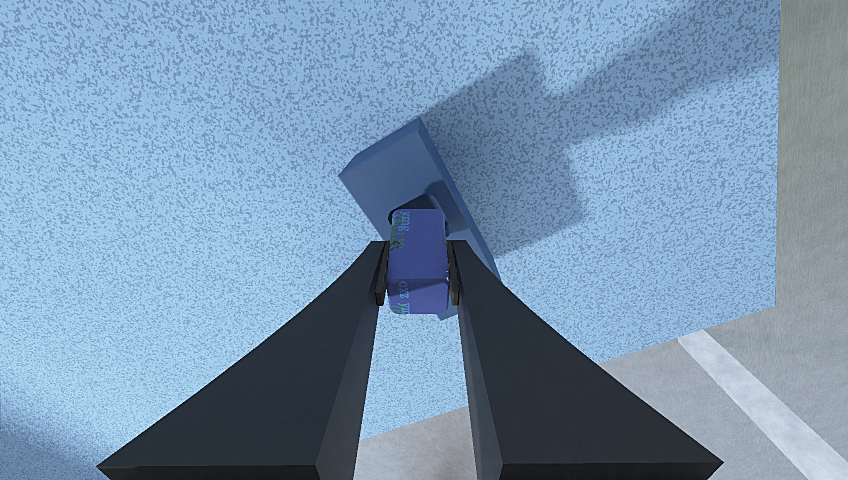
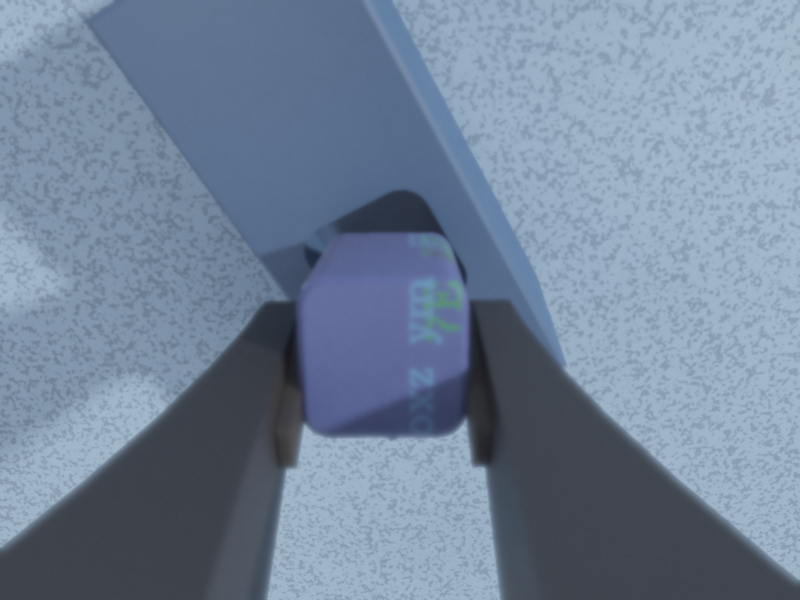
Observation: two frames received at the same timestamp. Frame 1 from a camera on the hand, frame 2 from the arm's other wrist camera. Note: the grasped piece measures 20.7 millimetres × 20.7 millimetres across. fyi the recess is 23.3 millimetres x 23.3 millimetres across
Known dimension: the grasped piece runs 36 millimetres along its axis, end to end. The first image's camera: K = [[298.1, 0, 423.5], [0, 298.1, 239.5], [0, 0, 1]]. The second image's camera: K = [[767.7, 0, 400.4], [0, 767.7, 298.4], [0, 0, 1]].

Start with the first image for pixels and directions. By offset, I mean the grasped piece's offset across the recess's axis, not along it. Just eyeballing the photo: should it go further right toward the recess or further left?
It should go further right.

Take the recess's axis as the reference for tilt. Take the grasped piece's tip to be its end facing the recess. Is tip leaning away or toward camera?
toward

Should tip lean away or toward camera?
away

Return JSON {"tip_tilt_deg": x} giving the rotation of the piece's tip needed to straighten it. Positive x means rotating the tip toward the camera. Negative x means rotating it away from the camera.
{"tip_tilt_deg": -16}

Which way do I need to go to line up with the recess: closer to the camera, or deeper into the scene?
Deeper into the scene.

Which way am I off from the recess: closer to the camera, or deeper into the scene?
Closer to the camera.

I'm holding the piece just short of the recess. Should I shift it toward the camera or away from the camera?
I should shift it away from the camera.

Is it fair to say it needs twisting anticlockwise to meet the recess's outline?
Yes
